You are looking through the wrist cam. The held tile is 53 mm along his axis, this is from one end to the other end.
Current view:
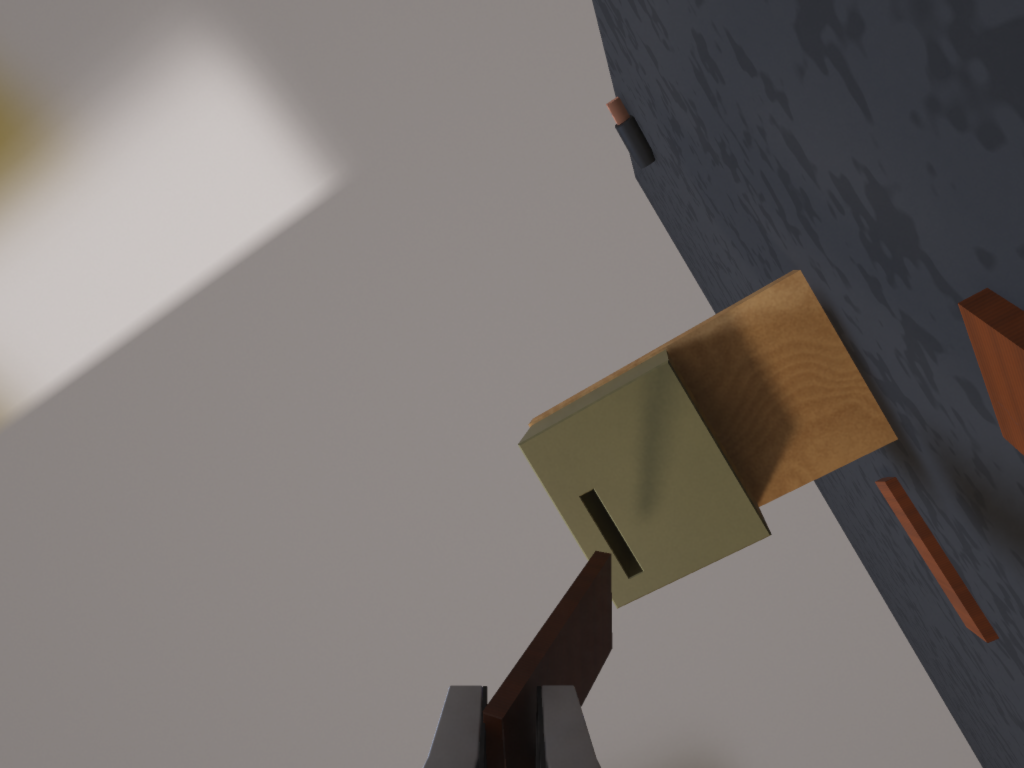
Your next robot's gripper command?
Tilt the held tile's rear end 15° right and 10° toward the camera, pivoting on its leading end. Twist it 31° counterclockwise, as seen from its rear end. Shift the held tile 6.2 mm toward the camera. Then slide it straight in.
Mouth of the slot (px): (611, 533)
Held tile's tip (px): (604, 599)
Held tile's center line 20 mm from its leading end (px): (571, 653)
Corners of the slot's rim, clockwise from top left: (579, 496), (593, 489), (643, 571), (629, 578)
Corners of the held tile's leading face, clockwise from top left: (595, 550), (611, 553), (612, 647), (597, 644)
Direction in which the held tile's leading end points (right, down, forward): [0.44, -0.28, 0.85]
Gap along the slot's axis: 24.4 mm
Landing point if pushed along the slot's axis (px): (609, 556)
